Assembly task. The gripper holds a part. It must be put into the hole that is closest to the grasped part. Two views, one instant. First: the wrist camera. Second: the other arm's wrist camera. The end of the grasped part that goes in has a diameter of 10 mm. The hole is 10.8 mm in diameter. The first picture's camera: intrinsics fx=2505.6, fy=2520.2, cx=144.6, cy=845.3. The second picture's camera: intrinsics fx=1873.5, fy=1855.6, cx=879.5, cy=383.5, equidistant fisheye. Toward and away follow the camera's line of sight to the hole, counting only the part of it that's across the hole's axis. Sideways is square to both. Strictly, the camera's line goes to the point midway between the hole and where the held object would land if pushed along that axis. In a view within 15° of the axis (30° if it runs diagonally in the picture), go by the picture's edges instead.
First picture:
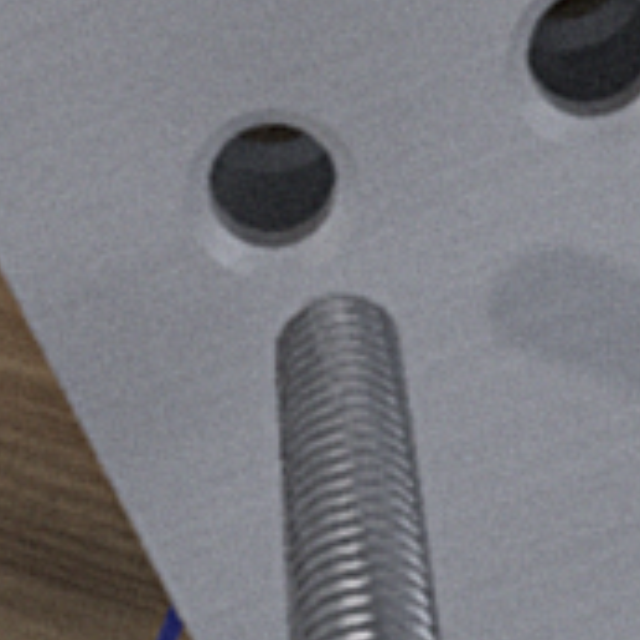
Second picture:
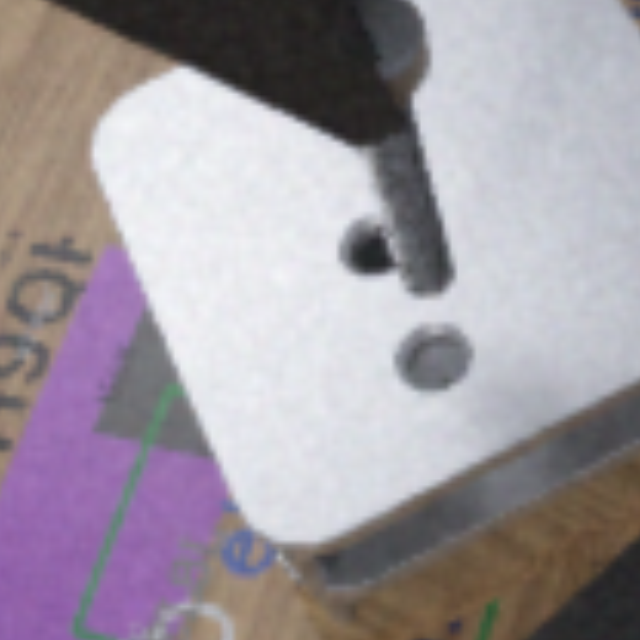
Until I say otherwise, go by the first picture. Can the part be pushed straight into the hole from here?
Not yet. Swing the part's tail end 4° to the near side, pivoting on its tip. Move the part 5 mm left and 4 mm to the near side. Then guide it straight in.
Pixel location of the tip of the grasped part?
(337, 346)
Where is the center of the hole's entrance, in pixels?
(272, 196)
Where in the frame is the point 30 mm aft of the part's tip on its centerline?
(357, 570)
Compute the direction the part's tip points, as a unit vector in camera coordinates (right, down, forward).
[0.01, -0.65, 0.76]
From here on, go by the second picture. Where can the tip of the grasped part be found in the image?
(428, 275)
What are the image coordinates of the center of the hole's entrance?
(433, 356)
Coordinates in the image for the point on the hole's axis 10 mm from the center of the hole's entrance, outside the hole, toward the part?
(421, 330)
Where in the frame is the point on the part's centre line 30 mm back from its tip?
(399, 177)
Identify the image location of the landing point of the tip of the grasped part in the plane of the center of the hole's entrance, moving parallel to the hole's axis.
(452, 331)
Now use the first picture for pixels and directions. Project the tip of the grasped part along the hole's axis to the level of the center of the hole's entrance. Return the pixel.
(331, 236)
